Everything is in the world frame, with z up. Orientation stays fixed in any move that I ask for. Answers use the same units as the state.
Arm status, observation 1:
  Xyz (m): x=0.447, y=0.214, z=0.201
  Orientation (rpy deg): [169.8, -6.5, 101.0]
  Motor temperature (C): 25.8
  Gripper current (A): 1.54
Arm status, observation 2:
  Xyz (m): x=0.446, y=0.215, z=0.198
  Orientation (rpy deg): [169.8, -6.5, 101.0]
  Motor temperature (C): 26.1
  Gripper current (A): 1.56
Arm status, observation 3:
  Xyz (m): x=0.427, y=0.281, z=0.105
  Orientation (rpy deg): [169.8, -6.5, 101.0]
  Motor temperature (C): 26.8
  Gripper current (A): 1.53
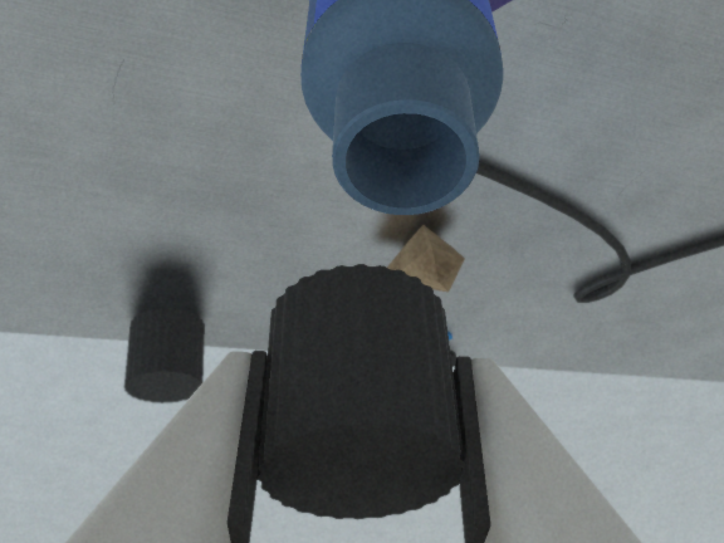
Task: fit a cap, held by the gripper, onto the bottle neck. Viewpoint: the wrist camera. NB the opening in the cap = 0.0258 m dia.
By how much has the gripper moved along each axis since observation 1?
x=-0.020, y=0.067, z=-0.096

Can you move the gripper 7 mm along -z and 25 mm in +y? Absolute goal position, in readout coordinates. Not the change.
x=0.427, y=0.306, z=0.098
